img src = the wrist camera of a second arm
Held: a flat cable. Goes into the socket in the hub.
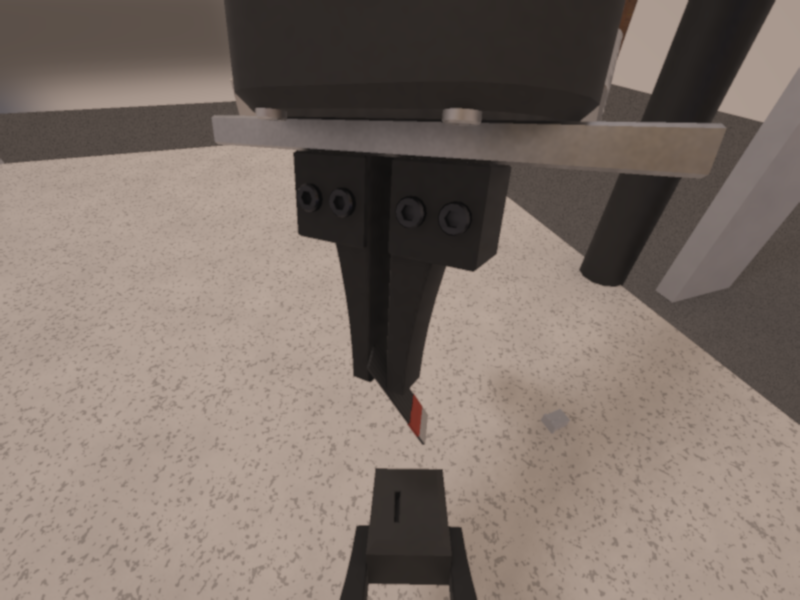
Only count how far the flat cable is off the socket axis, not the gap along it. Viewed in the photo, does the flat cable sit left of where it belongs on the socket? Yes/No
No
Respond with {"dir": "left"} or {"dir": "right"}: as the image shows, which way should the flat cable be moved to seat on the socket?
{"dir": "left"}
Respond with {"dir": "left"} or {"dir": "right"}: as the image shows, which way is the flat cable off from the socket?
{"dir": "right"}
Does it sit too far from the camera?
Yes.
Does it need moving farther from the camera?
No.
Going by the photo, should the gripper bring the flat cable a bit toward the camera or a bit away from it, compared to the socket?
A bit toward the camera, 4.6 mm.
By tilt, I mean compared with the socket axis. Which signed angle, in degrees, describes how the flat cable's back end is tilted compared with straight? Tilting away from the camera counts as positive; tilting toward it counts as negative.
-11.9°
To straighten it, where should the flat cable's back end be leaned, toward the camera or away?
It should be leaned away from the camera.
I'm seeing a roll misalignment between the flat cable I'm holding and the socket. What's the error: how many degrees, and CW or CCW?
9.8° CW
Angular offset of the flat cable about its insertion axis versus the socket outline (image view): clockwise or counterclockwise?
clockwise
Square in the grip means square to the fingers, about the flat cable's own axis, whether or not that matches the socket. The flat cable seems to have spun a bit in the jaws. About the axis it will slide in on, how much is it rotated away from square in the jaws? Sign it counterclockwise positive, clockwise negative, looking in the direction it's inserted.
22.0°
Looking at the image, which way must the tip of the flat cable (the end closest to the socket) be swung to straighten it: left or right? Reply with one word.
left
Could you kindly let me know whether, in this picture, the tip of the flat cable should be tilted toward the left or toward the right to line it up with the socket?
The tip should be tilted toward the left.
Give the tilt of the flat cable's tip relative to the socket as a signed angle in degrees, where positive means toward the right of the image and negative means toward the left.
+23.7°
